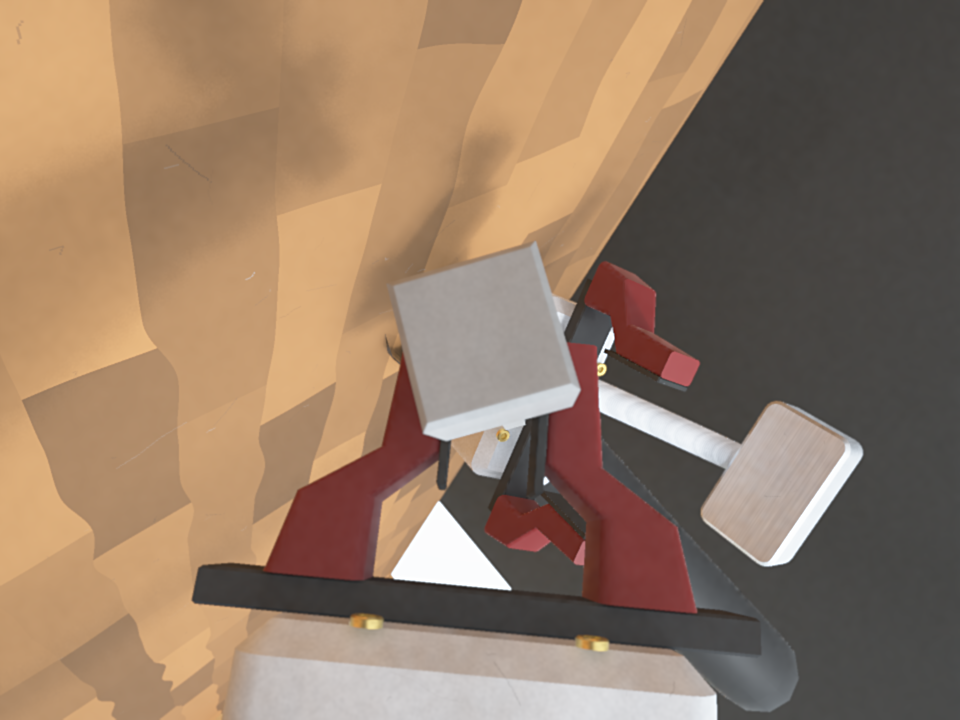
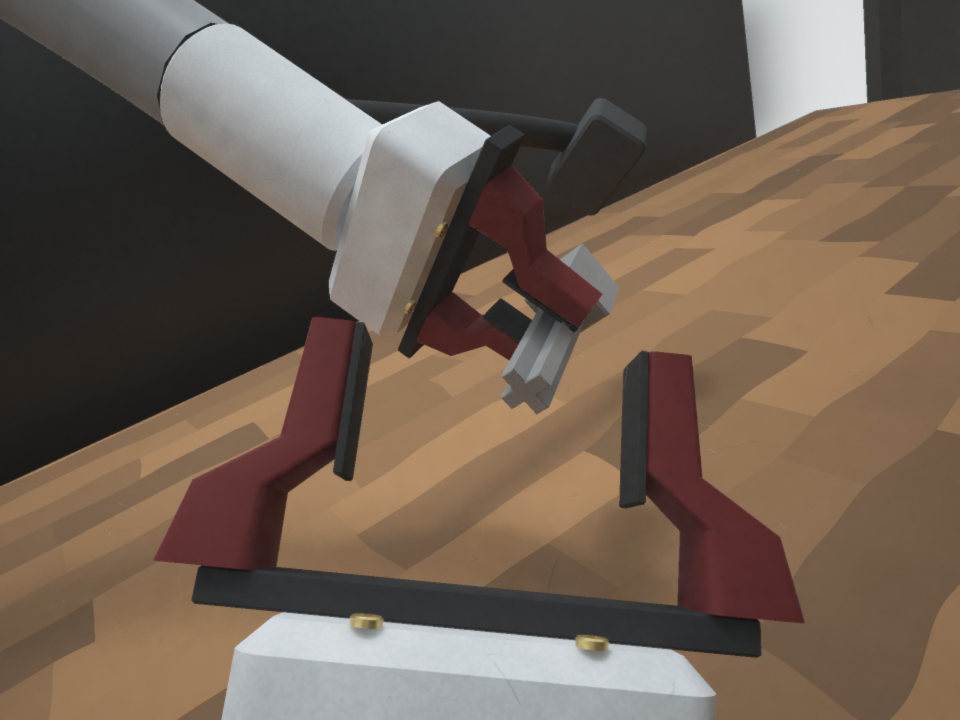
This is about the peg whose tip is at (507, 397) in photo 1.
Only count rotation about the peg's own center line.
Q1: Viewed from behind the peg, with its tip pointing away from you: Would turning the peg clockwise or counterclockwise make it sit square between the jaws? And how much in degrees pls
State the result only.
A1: Clockwise, 21°

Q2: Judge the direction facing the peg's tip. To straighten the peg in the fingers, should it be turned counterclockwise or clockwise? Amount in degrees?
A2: Counterclockwise, 21°

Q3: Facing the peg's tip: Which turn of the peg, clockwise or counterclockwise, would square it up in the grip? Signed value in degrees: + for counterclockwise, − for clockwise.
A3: 21

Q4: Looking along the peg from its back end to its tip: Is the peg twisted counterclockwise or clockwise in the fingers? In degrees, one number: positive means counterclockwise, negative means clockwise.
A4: 21
